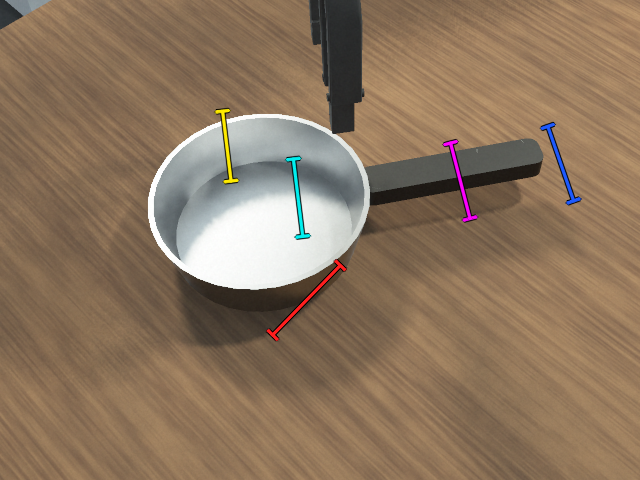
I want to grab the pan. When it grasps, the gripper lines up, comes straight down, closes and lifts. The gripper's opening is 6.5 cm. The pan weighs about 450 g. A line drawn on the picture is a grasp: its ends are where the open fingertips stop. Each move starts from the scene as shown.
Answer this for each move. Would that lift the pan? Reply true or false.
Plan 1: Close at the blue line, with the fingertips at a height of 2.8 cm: false
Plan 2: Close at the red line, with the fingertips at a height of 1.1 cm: false
